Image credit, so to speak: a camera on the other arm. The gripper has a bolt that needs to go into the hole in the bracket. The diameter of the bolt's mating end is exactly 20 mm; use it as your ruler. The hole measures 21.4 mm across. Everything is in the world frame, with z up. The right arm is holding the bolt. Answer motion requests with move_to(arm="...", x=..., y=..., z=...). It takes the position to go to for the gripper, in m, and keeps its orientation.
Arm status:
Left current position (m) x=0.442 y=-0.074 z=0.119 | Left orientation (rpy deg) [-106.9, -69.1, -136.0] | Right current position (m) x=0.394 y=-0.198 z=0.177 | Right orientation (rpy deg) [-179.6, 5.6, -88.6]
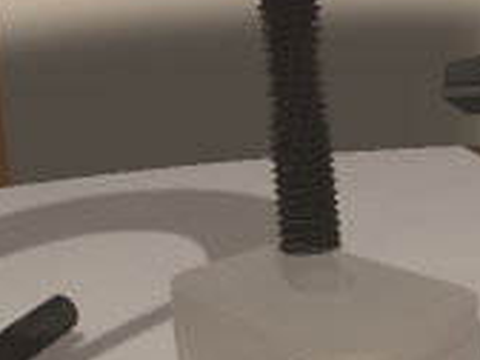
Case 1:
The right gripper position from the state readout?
x=0.394 y=-0.198 z=0.177
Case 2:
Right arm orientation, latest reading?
[-179.6, 5.6, -88.6]
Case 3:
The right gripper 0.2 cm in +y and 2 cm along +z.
move_to(arm="right", x=0.394, y=-0.196, z=0.197)
